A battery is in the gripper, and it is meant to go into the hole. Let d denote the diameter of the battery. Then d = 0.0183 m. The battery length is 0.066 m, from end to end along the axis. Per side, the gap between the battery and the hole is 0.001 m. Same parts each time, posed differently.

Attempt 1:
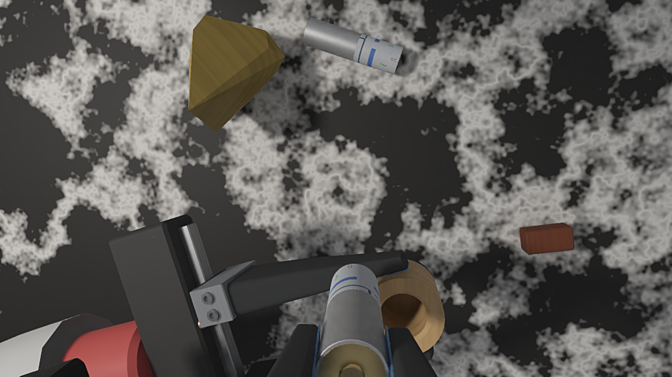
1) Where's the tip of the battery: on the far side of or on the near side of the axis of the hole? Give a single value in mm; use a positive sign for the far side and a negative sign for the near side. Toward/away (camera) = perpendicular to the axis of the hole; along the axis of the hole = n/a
-16.9

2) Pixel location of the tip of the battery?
(354, 286)

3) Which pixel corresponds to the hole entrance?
(403, 317)

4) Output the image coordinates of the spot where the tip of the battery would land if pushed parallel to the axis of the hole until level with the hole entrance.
(357, 274)

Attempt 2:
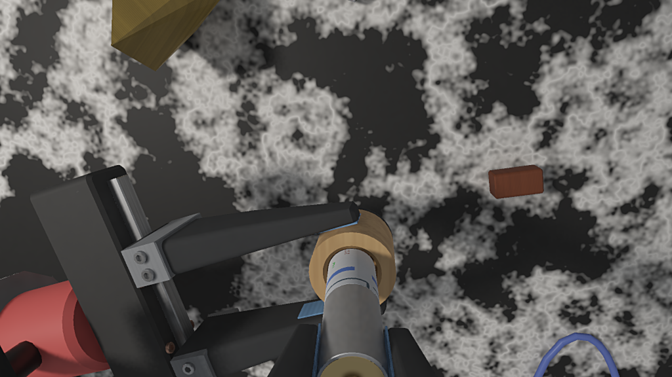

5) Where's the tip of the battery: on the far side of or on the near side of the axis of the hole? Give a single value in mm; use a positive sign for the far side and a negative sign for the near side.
-2.4

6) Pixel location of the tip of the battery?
(351, 270)

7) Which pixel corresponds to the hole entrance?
(352, 273)

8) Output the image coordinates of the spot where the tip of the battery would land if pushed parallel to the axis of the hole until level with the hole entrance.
(352, 267)

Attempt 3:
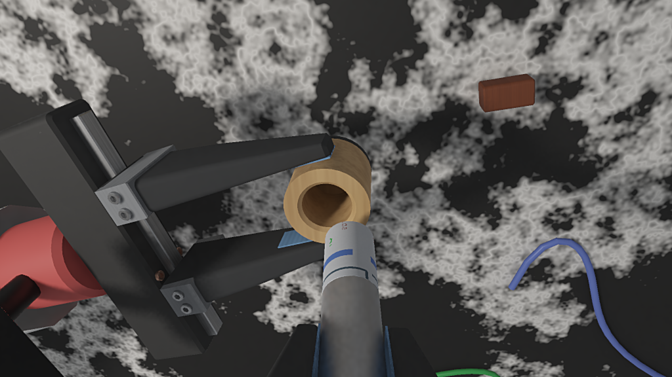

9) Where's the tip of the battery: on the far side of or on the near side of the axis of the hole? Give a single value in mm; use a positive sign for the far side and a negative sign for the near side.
5.2

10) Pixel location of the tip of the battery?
(349, 240)

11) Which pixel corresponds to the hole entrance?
(326, 207)

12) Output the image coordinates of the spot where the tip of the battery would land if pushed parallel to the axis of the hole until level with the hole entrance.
(351, 222)
